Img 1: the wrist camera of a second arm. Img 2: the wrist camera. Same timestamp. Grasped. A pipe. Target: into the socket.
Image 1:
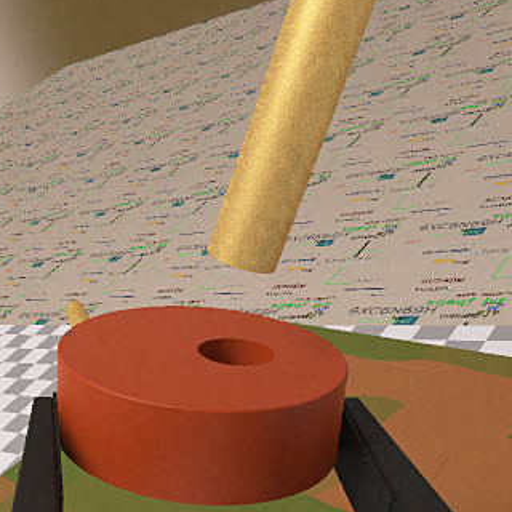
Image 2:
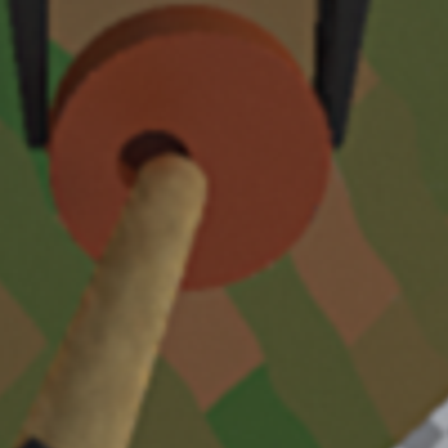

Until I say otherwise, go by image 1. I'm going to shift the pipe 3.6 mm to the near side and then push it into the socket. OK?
No. That move goes the wrong way. Tilt the pipe's back end 13.5° left, pivoting on its leading end. Move the pipe 3.6 mm to the far side. Then slide it straight in.
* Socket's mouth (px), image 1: (235, 351)
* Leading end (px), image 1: (241, 259)
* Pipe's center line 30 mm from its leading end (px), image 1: (307, 72)
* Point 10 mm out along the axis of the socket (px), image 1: (240, 296)
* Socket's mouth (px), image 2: (153, 164)
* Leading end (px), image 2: (171, 188)
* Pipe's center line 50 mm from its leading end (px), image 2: (120, 321)
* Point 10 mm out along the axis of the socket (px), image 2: (158, 188)
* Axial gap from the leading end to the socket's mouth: 17.3 mm
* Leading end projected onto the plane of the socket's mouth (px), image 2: (162, 146)
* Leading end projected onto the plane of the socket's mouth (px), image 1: (232, 359)
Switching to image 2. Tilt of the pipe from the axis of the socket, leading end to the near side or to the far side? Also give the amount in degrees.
Far side, 6.9°
